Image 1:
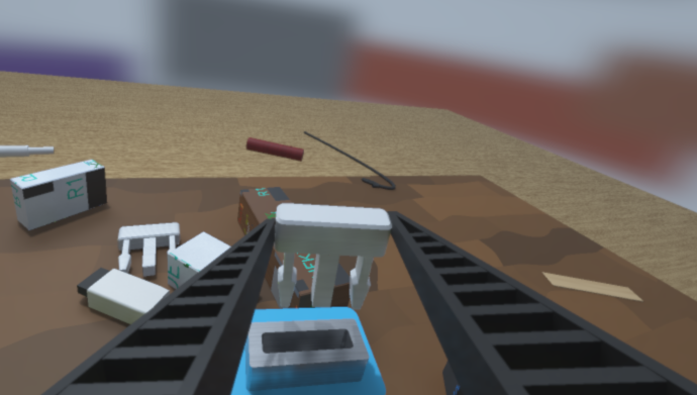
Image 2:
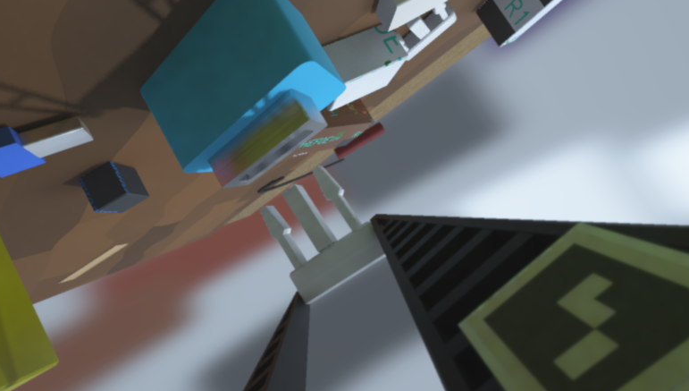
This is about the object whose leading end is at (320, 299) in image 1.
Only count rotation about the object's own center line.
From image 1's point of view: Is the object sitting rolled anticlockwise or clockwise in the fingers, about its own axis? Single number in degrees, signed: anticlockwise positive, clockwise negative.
3
